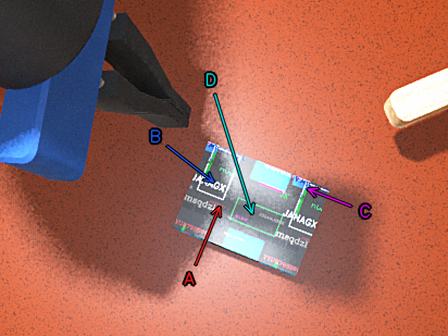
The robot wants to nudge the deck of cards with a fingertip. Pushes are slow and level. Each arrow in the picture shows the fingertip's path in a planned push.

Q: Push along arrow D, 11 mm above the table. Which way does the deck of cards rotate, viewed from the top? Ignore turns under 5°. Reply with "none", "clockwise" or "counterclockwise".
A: counterclockwise
